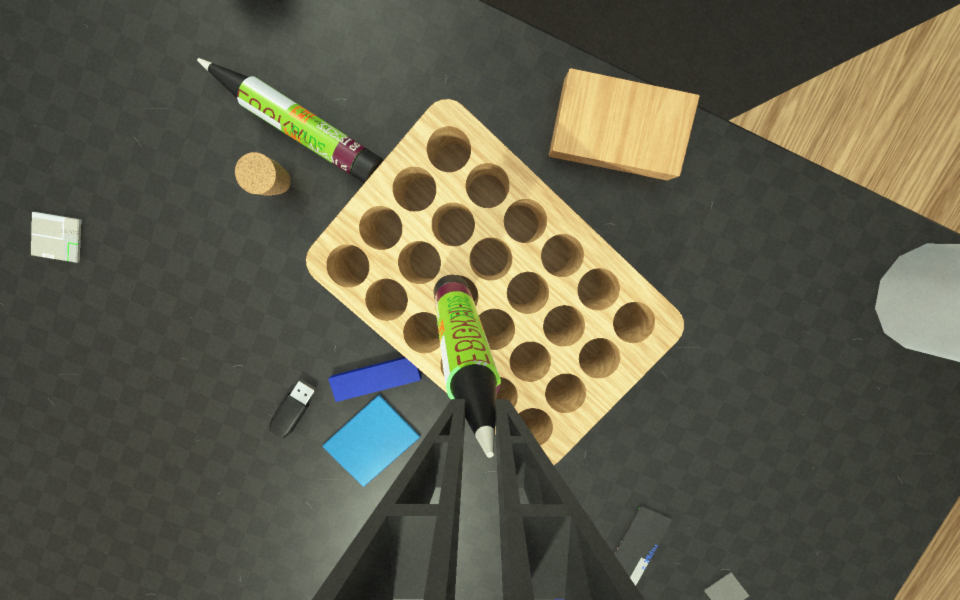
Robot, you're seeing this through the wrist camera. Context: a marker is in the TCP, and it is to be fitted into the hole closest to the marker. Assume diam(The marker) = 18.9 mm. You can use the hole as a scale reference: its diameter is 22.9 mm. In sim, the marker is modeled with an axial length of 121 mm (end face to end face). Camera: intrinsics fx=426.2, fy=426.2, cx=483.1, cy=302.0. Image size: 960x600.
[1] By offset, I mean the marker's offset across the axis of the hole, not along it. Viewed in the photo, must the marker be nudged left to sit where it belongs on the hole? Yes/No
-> No
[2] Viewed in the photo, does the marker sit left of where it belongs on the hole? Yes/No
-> Yes
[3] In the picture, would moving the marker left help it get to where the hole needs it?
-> No
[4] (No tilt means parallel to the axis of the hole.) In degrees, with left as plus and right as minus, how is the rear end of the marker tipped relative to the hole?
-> -9°
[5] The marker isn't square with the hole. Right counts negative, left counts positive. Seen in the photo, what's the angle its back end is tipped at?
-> -9°
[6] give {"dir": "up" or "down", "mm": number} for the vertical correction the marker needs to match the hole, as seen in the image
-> {"dir": "down", "mm": 3.3}
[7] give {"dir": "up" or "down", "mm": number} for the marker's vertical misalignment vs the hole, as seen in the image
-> {"dir": "up", "mm": 3.3}
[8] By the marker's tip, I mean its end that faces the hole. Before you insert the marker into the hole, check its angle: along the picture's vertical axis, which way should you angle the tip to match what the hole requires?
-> Down
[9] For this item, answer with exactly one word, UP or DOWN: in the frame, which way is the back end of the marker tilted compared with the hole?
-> DOWN
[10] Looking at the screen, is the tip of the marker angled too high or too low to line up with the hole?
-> Too high
